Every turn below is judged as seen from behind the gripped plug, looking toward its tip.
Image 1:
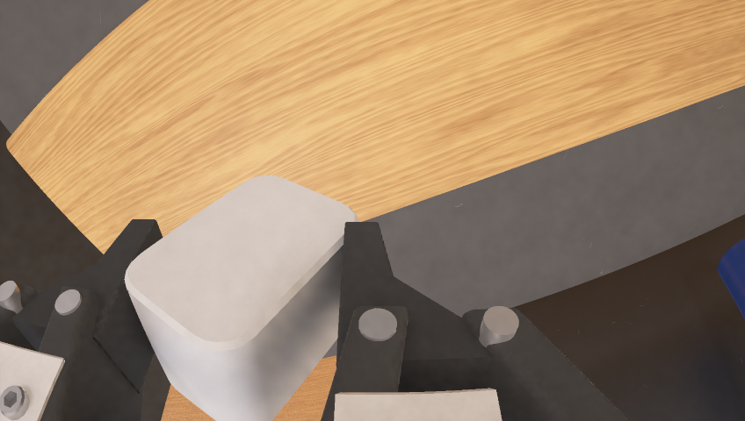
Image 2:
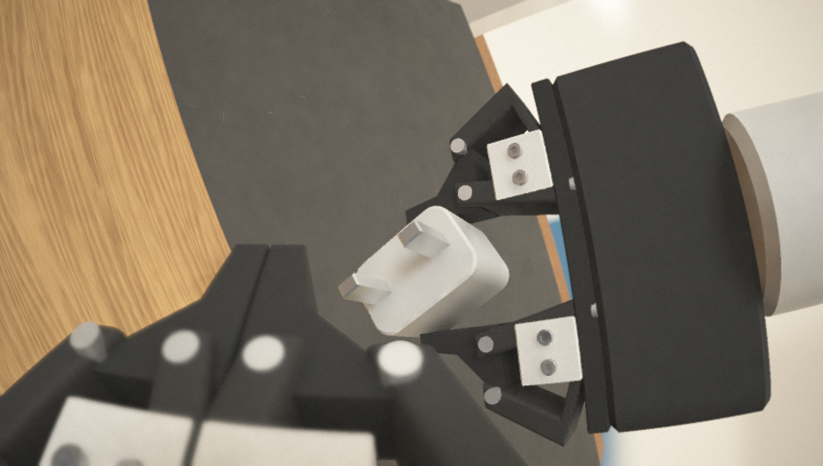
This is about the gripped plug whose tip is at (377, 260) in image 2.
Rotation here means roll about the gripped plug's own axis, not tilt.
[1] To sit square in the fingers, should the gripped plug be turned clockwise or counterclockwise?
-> counterclockwise
